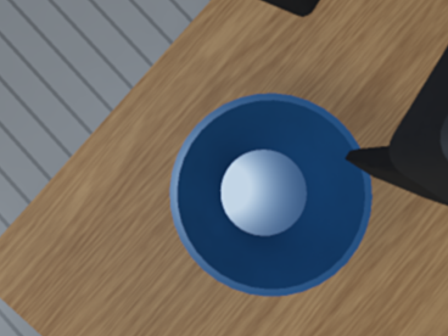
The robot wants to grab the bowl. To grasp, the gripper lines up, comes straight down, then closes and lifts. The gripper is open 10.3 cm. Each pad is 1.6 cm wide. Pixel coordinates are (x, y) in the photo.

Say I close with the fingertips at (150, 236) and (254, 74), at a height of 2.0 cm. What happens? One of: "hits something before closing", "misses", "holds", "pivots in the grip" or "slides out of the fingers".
slides out of the fingers
